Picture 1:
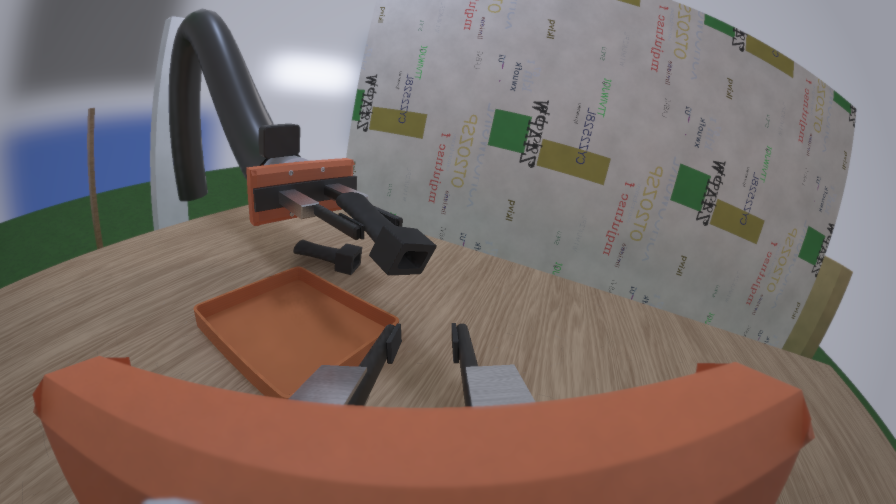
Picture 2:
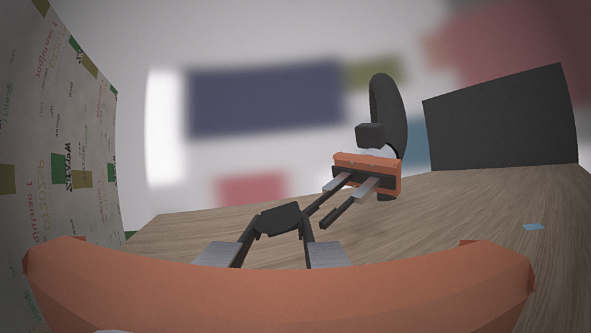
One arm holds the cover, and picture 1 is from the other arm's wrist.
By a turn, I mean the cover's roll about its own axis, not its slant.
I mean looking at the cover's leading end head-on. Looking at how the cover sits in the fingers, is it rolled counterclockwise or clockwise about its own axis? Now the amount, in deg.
17° clockwise

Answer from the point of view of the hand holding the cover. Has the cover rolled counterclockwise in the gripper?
Yes

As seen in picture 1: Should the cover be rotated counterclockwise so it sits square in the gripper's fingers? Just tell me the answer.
Yes
